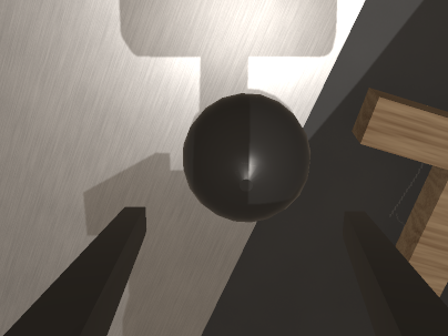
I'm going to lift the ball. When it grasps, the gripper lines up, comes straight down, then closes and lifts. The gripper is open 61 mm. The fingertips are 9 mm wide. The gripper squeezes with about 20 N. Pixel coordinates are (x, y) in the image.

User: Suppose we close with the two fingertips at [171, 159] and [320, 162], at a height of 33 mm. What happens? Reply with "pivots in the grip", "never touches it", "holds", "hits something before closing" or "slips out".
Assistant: holds
